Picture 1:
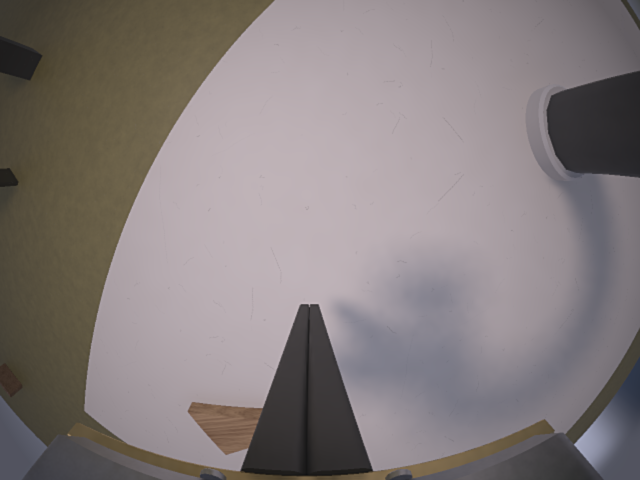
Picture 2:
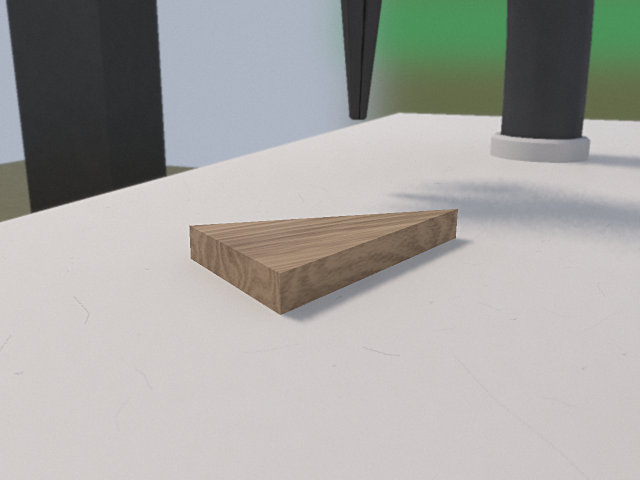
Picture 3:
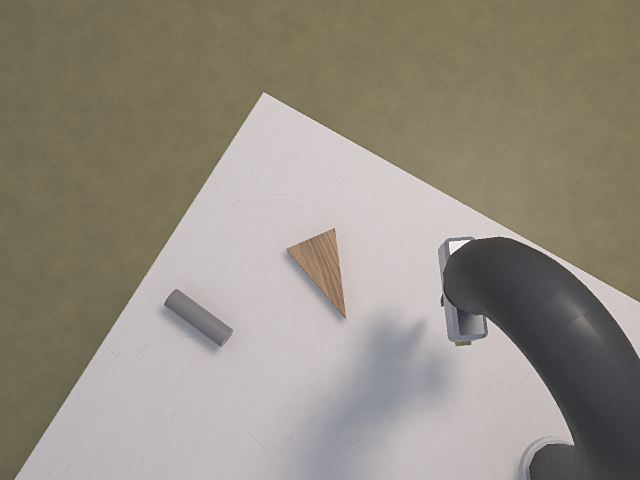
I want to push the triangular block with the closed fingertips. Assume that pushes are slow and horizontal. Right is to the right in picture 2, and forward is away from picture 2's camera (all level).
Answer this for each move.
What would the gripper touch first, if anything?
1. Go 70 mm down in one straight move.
The table
